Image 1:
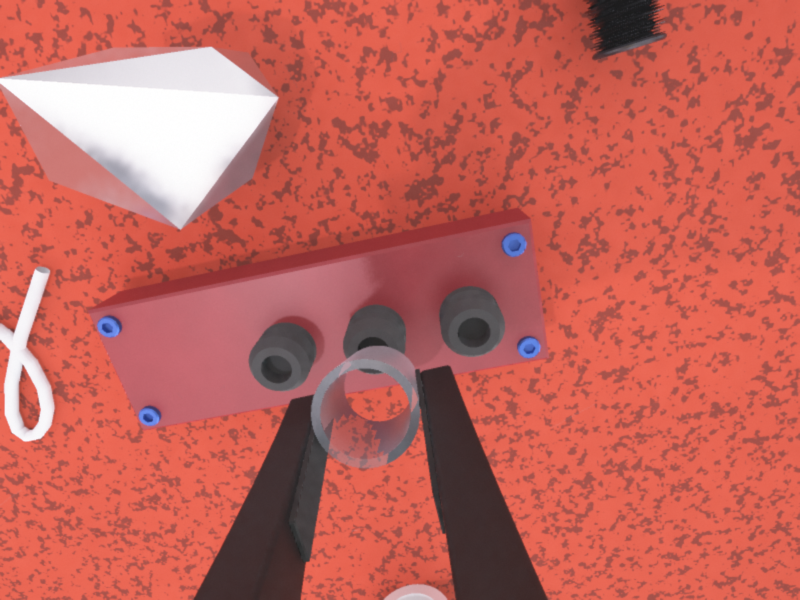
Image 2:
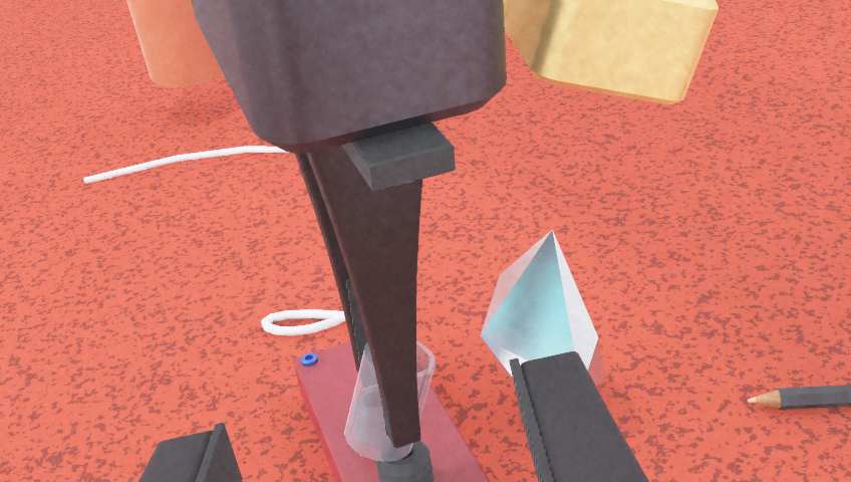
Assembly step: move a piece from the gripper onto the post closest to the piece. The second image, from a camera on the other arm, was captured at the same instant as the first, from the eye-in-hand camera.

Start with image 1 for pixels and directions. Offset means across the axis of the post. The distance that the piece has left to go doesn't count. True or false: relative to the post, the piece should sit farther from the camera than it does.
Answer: False
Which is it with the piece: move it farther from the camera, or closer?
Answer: Move it closer to the camera, 5.7 mm.
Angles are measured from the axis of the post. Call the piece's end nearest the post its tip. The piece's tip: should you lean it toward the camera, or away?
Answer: toward
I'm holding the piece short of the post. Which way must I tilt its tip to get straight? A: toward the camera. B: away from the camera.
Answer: A
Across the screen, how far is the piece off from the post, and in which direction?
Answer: 2.7 mm to the right
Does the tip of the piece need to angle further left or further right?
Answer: Further left
